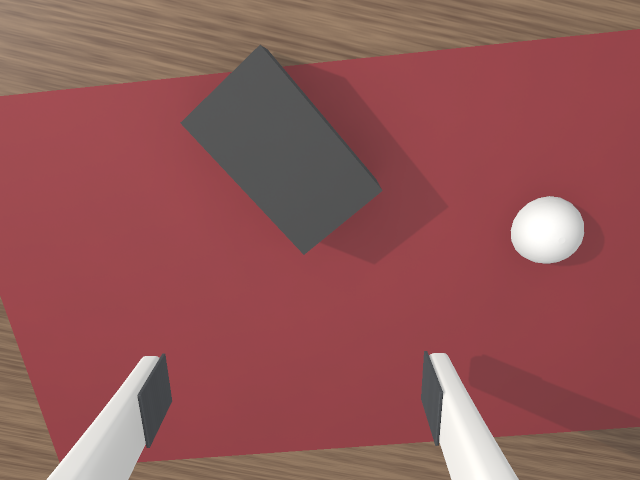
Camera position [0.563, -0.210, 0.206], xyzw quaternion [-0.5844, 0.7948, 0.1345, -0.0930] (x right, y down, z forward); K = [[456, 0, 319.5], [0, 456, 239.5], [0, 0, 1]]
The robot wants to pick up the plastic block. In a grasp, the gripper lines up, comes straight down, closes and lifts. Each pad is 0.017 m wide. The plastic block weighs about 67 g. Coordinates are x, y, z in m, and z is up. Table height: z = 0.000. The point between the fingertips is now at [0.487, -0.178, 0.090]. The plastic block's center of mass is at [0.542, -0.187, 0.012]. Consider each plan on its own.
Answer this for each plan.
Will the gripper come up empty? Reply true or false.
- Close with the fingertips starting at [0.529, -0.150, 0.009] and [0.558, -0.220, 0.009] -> false
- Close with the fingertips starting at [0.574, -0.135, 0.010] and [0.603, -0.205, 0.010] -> true
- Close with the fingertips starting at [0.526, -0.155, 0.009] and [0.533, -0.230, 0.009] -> false
